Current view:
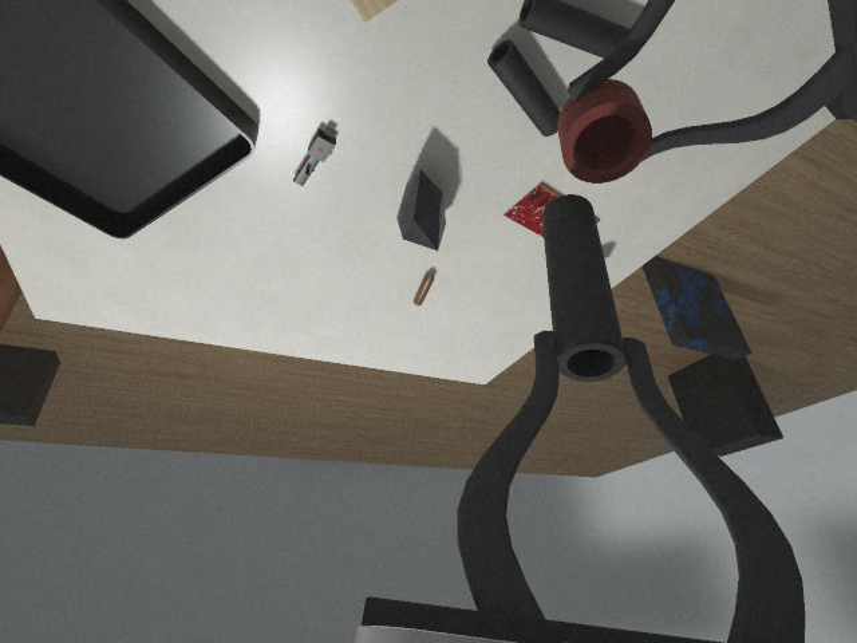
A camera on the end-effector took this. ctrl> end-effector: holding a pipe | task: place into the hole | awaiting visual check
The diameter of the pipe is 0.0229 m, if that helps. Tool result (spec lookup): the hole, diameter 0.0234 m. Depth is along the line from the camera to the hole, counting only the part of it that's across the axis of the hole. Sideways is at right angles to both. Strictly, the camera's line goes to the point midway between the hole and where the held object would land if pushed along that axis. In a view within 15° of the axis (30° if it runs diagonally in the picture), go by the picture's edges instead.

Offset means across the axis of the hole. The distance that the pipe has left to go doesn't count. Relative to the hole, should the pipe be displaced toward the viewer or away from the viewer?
Toward the viewer

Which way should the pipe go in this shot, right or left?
It should go right.

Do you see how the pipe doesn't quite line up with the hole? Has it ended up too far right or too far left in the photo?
It's ended up too far left.

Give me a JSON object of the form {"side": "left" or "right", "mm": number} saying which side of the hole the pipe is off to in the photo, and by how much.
{"side": "left", "mm": 21}
